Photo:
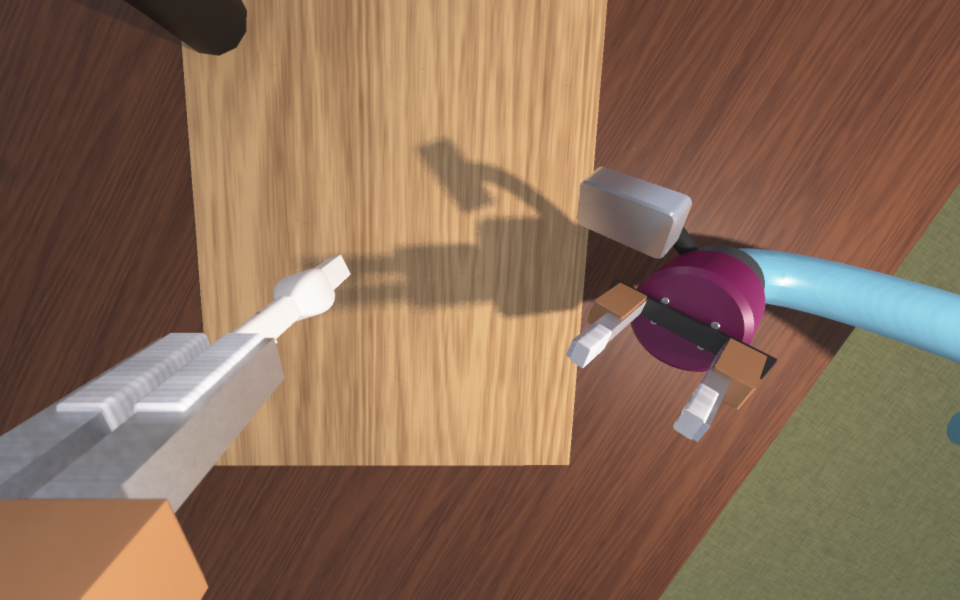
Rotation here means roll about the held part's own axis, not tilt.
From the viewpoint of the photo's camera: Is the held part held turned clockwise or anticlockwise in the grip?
Anticlockwise
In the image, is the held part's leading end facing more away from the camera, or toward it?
Away
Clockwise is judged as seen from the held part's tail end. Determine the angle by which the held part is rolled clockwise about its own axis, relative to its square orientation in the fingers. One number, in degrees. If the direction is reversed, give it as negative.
-18.7
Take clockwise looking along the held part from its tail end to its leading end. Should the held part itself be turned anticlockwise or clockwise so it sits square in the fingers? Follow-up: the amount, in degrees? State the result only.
Clockwise, 18.7°
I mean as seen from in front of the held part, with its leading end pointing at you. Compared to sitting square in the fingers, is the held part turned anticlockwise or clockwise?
Clockwise
